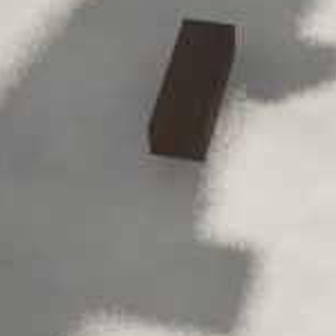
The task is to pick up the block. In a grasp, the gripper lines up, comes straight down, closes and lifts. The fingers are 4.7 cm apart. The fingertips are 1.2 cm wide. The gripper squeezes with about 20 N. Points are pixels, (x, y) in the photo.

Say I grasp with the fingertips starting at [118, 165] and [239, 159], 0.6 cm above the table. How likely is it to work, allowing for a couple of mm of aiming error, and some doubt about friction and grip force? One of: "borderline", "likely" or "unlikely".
unlikely
